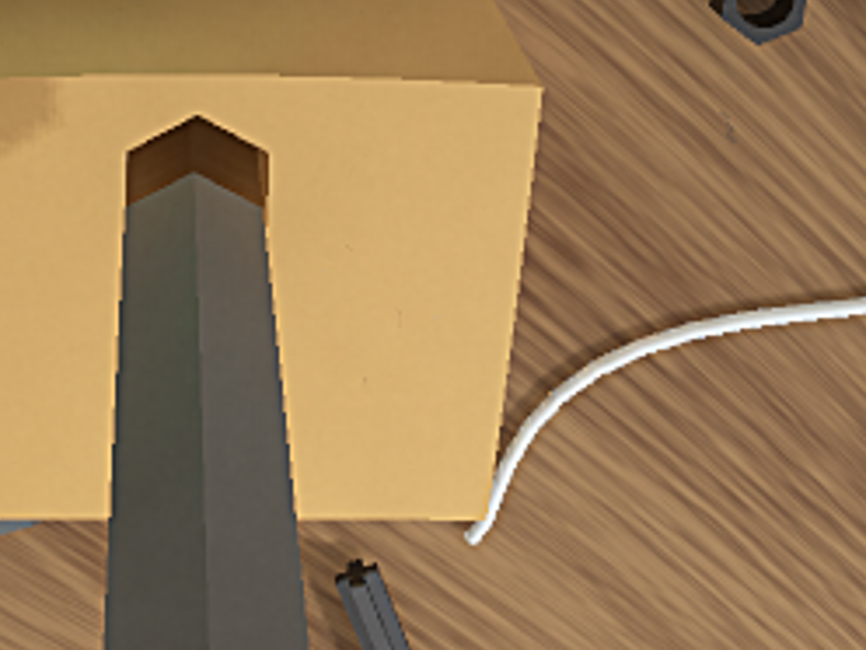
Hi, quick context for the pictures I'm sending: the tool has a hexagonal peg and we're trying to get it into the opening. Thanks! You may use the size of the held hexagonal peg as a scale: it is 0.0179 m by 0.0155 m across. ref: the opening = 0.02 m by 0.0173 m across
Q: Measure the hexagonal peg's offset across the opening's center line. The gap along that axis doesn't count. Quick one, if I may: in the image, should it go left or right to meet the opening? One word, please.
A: right
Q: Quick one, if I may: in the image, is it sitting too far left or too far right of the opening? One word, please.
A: left
